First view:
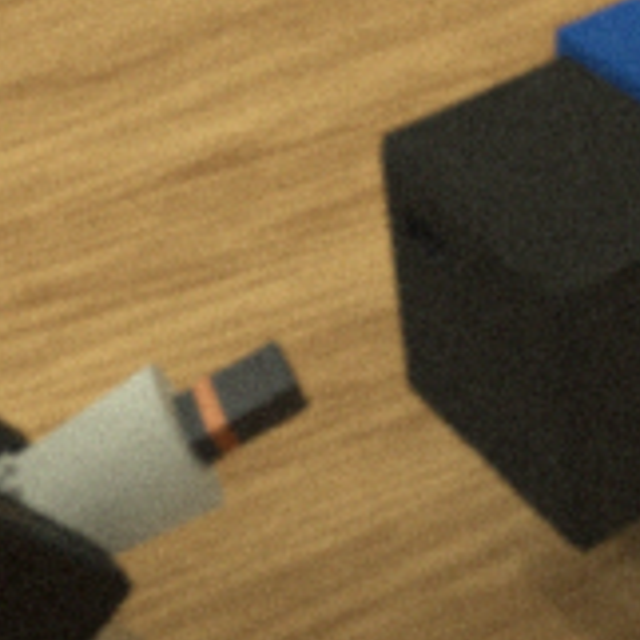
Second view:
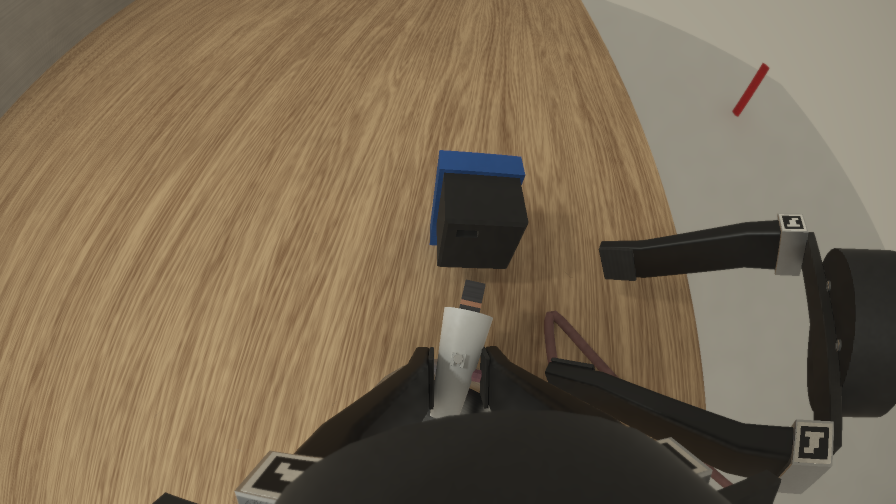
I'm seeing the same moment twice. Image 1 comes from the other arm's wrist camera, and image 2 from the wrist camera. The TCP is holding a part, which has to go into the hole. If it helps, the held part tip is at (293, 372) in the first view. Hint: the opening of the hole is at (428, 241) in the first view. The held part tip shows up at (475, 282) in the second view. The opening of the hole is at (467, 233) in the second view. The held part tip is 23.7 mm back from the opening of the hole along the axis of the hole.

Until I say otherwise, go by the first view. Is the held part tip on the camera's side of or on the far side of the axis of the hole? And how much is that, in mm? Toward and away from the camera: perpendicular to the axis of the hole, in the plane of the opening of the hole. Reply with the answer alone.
Far side, 1.9 mm
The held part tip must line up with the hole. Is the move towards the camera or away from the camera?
Towards
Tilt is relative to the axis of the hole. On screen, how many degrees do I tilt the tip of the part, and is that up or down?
4°, down
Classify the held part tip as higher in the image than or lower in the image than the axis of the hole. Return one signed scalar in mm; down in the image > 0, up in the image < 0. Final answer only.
+7.4
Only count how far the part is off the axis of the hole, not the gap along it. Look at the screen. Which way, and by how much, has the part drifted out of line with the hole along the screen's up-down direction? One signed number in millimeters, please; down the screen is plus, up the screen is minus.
+7.4 mm
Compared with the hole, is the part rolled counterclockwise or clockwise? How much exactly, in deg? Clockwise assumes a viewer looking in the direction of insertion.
Counterclockwise, 6°
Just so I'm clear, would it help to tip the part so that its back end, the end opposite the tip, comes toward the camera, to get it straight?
Yes
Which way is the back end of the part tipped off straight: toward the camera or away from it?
The back end is tipped away from the camera.
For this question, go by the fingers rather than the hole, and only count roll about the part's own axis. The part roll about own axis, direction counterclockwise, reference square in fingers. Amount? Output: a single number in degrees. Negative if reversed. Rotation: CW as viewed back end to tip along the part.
+2
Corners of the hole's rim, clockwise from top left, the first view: (403, 202), (451, 243), (454, 280), (407, 238)
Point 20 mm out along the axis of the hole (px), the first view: (296, 304)
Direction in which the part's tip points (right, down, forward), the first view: [0.87, -0.49, 0.05]
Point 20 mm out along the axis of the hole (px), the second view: (469, 268)
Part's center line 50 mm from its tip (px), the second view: (451, 384)
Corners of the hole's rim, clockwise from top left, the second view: (457, 229), (479, 230), (477, 237), (455, 236)
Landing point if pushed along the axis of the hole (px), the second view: (472, 241)
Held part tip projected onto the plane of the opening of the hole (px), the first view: (448, 294)
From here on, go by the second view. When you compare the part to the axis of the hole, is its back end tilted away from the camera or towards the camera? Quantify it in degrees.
Away, 15°
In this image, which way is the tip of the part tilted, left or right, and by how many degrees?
Right, 16 degrees
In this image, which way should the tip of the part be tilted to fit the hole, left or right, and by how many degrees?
Left, 16 degrees
